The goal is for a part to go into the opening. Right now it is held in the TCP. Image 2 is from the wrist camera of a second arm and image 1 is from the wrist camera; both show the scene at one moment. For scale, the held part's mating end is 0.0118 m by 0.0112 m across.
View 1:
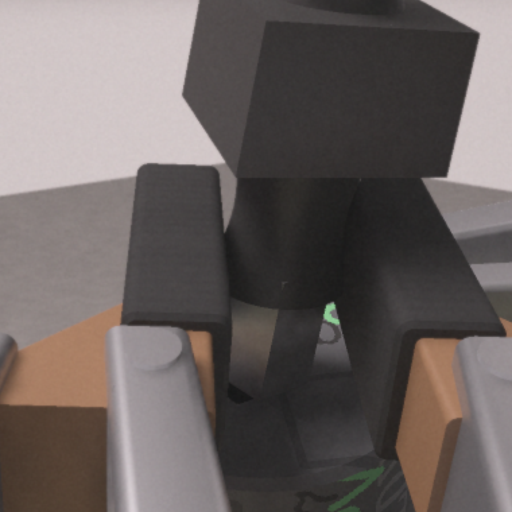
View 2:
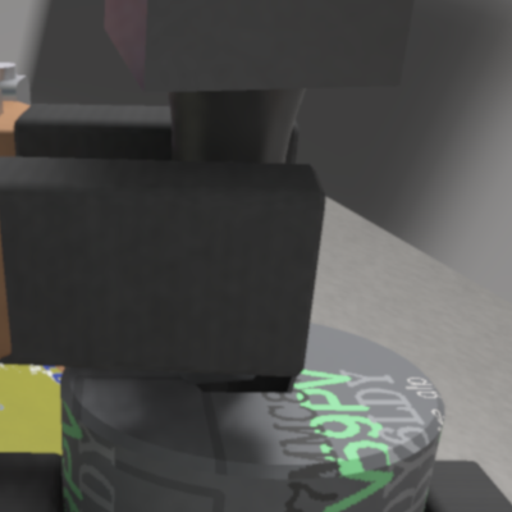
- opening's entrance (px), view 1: [247, 360]
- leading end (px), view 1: [257, 368]
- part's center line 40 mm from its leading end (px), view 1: [322, 53]
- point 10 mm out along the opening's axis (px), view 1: [246, 293]
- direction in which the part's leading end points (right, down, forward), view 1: [-0.13, 0.91, 0.39]
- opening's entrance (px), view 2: [239, 368]
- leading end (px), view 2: [210, 357]
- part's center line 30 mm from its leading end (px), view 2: [235, 66]
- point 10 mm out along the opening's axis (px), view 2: [247, 281]
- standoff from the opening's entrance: 1.5 mm
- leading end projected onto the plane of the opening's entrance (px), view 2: [209, 370]
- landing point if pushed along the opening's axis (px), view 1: [257, 378]

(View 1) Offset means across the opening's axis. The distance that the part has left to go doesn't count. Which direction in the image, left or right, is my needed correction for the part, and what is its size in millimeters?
Left, 1.3 mm

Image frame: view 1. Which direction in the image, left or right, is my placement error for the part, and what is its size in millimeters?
Right, 1.3 mm

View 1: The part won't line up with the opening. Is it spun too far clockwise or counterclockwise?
It's spun 8° too far counterclockwise.

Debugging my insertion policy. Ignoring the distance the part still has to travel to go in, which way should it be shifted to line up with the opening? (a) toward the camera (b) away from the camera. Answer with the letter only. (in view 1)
b

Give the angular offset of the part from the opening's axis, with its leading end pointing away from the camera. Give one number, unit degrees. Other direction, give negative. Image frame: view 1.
-1
